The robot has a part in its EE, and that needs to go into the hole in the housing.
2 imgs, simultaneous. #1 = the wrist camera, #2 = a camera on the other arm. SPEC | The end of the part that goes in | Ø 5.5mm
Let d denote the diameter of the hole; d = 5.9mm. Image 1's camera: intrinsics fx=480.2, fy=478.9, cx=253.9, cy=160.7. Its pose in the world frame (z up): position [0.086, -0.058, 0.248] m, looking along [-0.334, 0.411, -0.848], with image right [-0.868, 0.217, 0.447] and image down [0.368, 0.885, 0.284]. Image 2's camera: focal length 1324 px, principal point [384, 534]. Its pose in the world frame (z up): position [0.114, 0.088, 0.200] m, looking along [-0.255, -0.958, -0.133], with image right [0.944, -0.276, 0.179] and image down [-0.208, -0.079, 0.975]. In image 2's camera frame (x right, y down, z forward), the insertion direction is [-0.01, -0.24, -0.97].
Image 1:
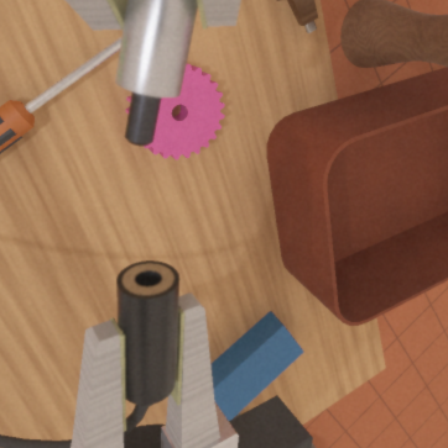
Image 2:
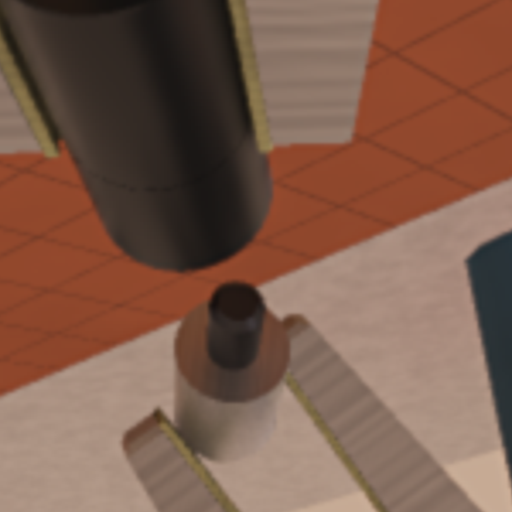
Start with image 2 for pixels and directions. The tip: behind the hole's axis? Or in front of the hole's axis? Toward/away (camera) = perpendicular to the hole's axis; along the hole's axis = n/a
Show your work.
Image 2: tip at [237, 302], hole at [184, 190]
Image 1: tip at [138, 142], hole at [148, 278]
Let g be the gap along the axis, d the offset away from image 2's camera, and s the offset to the right in image 2
s ≈ 1.5 mm
In image 2 it looks 11.3 mm out along the axis: 0.5 g - 0.87 d + 0.01 s = 11.3
In image 1 it looks 25.8 mm out along the axis: 0.8 g + 0.6 d - 0.08 s = 25.8
Solving: g = 29.4 mm, d = 3.9 mm
So: Behind
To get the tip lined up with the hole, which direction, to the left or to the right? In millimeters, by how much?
Left, 1.5 mm
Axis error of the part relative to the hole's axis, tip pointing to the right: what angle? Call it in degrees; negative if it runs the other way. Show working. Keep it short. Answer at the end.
Tip at [237, 302]
30 mm back along its center line: [225, 414]
If it were straight, that would be at [268, 407]
The difference has a component of 43.1 px to the left
At about 8.51 px/mm, that's 43.1 / 8.51 = 5.1 mm
Its back end leans asin(5.1 / 30) = 10° that way, so its tip points to the right
So: 10
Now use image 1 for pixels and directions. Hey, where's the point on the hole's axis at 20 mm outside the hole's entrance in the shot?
[149, 194]
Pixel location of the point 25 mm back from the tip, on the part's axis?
[161, 11]
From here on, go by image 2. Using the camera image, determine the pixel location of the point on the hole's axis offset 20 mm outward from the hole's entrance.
[220, 302]
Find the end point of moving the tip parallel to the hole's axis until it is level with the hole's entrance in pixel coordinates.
[190, 139]
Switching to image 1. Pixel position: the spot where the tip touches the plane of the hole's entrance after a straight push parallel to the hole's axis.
[138, 268]
